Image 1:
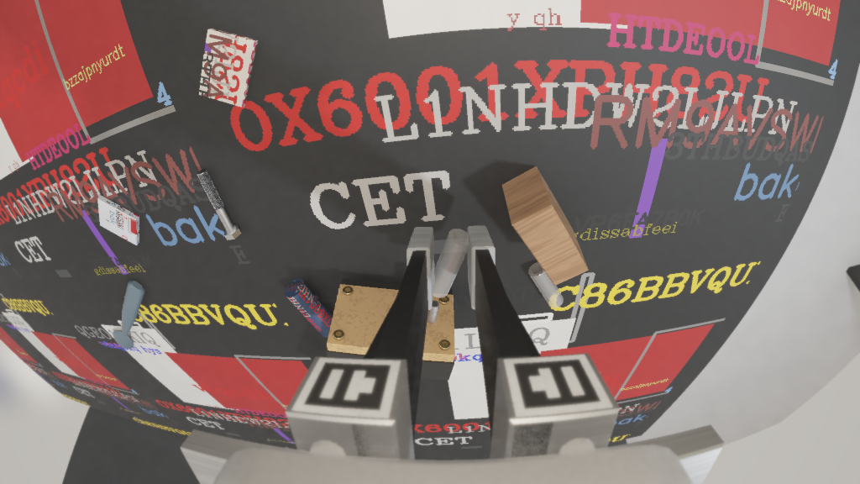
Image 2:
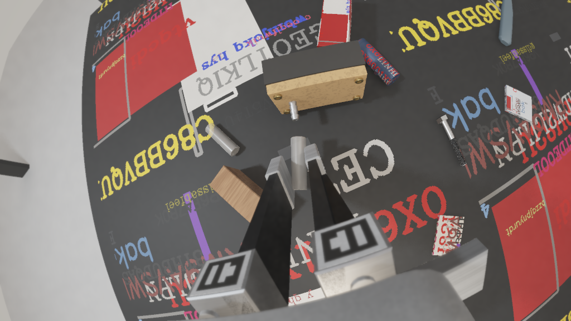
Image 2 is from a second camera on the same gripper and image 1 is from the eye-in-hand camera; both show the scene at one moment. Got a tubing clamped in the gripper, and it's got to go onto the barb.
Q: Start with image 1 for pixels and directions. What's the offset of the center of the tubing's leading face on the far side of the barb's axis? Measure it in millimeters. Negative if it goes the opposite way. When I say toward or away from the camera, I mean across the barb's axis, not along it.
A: -2.3
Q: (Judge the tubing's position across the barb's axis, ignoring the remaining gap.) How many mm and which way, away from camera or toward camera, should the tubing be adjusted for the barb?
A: 2.3 mm away from the camera.
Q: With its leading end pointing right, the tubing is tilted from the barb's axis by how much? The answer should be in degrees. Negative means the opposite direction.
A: -8
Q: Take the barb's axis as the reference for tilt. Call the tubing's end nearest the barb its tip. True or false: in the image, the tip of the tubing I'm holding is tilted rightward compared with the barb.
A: False
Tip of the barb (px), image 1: (434, 303)
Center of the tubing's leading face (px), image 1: (437, 289)
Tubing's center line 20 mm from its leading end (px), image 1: (450, 261)
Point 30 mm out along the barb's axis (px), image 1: (442, 262)
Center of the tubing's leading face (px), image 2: (298, 137)
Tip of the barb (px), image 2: (295, 120)
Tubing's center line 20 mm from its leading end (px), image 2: (298, 167)
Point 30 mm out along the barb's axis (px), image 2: (302, 161)
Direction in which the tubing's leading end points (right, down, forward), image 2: [-0.01, -0.99, 0.15]
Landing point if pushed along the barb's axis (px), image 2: (295, 118)
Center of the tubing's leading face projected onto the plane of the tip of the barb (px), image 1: (434, 307)
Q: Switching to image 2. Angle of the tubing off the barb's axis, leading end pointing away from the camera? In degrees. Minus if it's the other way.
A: -1
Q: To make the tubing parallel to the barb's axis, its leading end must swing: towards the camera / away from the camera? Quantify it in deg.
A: 1 degree away
